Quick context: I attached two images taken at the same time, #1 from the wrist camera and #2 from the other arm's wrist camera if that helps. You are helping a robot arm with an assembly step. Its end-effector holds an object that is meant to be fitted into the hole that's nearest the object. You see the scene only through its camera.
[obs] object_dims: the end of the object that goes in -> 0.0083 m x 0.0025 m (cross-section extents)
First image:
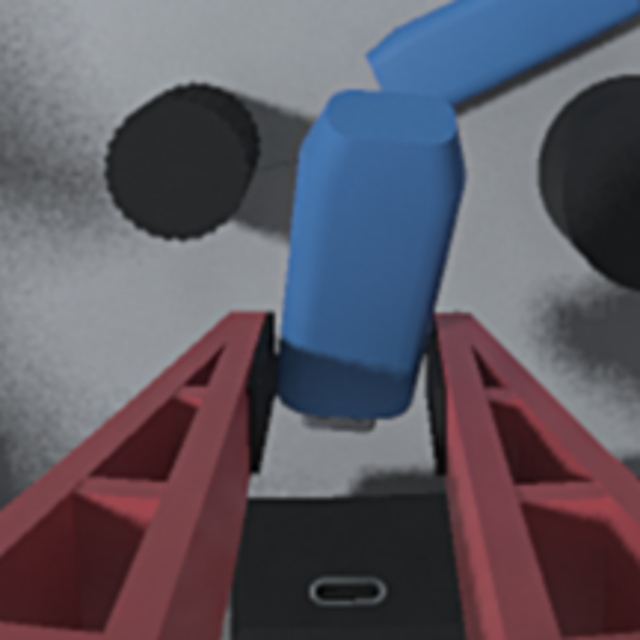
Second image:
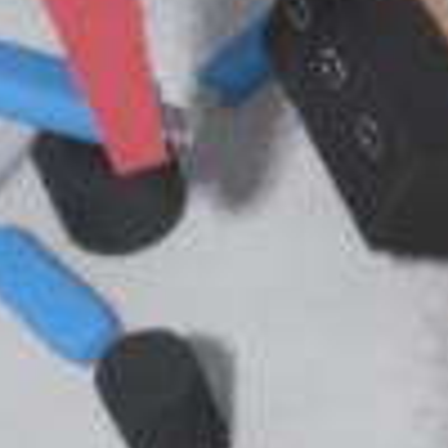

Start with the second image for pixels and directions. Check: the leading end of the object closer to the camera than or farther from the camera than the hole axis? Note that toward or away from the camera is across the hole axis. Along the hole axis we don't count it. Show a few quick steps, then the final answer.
The second image: leading end at (191, 126), hole at (369, 135)
The first image: leading end at (337, 423), hole at (347, 591)
Let g be the gap along the axis, d the offset away from the second image's camera, and s the offset downward in the second image
s ≈ 3.5 mm
In the second image it looks 31.4 mm out along the axis: 0.83 g + 0.56 d = 31.4
In the first image it looks -0.2 mm across the axis (right is positive): 0.82 d - 0.58 s = -0.2
Solving: g = 36.3 mm, d = 2.2 mm
Answer: Farther
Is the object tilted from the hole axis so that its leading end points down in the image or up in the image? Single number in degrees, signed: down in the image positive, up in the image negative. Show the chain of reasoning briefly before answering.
Leading end at (191, 126)
30 mm back along its center line: (32, 86)
If it were straight, that would be at (34, 100)
The difference has a component of 12.7 px up in the image
At about 5.95 px/mm, that's 12.7 / 5.95 = 2.1 mm
Its back end leans asin(2.1 / 30) = 4° that way, so its leading end points down in the image
Answer: 4
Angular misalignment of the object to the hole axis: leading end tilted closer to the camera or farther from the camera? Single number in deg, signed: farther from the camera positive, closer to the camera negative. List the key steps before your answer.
Leading end at (191, 126)
30 mm back along its center line: (32, 86)
If it were straight, that would be at (34, 100)
The difference has a component of 5.5 px farther from the camera
At about 2.06 px/mm, that's 5.5 / 2.06 = 2.7 mm
Its back end leans asin(2.7 / 30) = 5° that way, so its leading end points closer to the camera
Answer: -5
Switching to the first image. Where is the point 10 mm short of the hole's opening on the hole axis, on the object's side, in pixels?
(346, 558)
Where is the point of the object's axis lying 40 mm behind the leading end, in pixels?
(379, 185)
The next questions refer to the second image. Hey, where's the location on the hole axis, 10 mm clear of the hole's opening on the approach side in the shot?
(325, 128)
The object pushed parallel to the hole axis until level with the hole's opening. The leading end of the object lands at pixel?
(360, 152)
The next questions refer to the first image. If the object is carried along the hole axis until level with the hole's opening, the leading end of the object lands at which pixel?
(344, 564)
